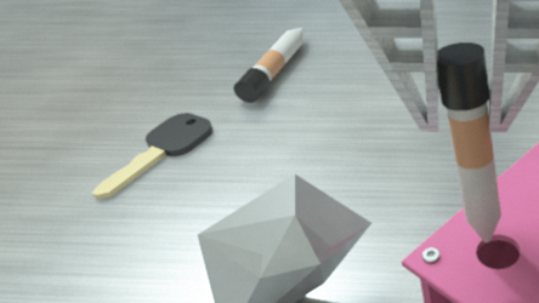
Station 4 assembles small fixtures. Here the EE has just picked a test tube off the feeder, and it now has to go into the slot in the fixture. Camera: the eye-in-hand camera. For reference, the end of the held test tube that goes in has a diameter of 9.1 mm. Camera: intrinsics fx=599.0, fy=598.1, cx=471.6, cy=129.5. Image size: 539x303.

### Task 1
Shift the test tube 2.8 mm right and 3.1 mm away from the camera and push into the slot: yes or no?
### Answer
No. That move goes the wrong way. Swing the test tube's upper end 4° right and 6° toward the camera, pivoting on its lower end. Move the test tube 2.8 mm right and 3.1 mm toward the camera. Then push it straight in.
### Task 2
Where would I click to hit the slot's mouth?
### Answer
[498, 251]
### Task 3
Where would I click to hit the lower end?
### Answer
[486, 239]
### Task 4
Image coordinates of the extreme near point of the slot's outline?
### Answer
[499, 269]
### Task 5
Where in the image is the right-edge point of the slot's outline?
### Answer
[520, 250]
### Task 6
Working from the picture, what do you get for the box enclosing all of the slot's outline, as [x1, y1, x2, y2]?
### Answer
[476, 234, 520, 269]
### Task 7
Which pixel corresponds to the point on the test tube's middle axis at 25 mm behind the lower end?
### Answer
[475, 161]
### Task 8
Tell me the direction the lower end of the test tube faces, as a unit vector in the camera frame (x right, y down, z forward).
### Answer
[0.12, 0.83, 0.54]
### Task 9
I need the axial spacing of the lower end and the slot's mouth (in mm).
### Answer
1.3 mm
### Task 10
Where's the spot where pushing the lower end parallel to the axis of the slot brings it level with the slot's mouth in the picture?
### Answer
[487, 242]
